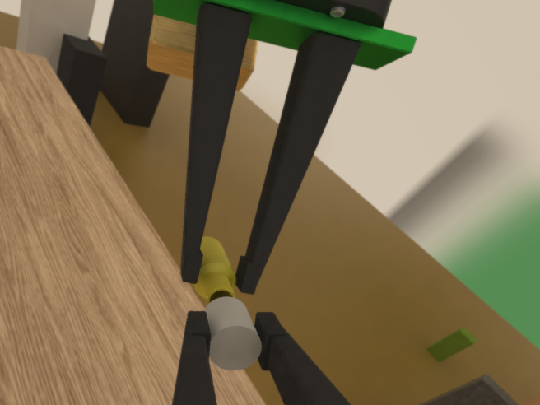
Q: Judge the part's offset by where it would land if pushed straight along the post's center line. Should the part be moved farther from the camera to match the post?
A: No

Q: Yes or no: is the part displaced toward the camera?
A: No

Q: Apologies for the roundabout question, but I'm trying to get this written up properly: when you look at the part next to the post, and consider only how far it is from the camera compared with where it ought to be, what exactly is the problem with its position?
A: It's too far from the camera
